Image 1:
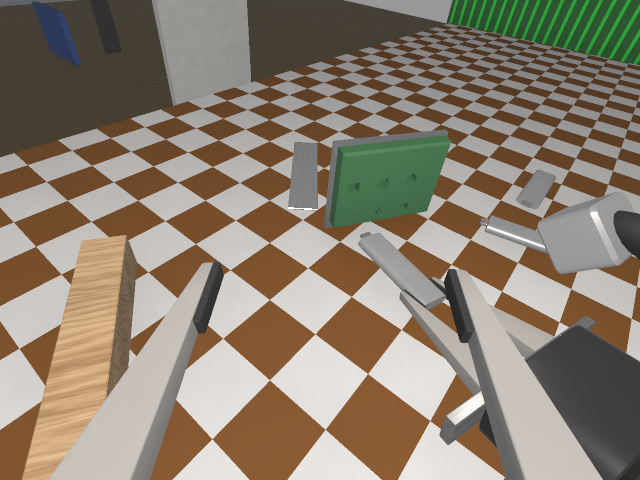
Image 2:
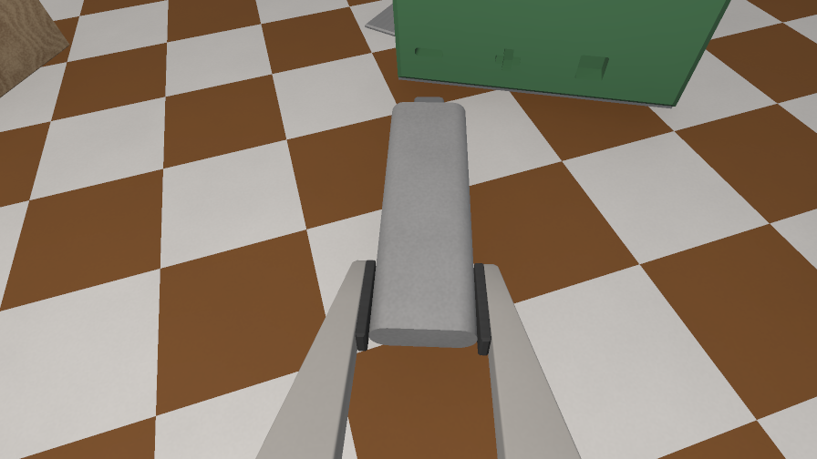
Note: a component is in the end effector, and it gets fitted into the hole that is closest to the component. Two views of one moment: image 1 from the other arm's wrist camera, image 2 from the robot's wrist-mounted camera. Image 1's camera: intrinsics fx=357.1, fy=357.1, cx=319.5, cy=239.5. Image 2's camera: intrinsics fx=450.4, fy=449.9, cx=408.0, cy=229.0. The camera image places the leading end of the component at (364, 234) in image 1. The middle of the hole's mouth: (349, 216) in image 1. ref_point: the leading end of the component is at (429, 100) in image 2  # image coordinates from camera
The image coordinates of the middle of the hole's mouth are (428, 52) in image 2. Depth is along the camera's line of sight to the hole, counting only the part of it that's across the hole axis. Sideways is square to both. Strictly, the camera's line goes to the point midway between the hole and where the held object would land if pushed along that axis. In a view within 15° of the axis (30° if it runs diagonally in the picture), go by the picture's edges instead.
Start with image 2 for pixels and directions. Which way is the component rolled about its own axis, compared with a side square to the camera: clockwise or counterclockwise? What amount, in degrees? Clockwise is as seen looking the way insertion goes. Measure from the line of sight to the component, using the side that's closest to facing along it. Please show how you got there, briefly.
Across its tip, its midline runs from (415, 100) to (443, 100)
Square to the camera, that would run from (415, 100) to (443, 100)
So it's rolled about 0°
Answer: 0 degrees
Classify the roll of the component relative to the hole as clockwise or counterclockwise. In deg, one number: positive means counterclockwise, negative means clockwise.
-2
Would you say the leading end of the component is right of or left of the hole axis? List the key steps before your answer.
Tip at (429, 100), hole at (428, 52)
Gap along the axis ≈ 21.5 mm
Pushed straight in, it lands at (442, 61)
Its miss has a component of 15.5 px right
Scale that way ≈ 2.99 px/mm
Offset = 15.5 / 2.99 = 5.2 mm
Answer: Right
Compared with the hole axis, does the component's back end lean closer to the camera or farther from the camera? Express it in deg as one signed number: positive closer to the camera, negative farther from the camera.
+4
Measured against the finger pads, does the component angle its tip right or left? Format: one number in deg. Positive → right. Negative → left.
0
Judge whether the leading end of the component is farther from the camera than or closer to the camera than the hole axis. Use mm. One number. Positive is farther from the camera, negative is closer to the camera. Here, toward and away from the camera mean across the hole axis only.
+1.1
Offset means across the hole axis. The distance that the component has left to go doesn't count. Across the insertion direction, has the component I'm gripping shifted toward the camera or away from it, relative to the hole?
It has shifted away from the camera.
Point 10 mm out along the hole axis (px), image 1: (353, 223)
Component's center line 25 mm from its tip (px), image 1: (383, 253)
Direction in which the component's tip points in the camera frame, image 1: [-0.51, -0.60, 0.61]
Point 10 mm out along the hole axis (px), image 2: (422, 70)
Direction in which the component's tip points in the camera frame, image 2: [0.04, -0.79, 0.61]
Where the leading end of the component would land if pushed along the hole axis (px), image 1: (353, 217)
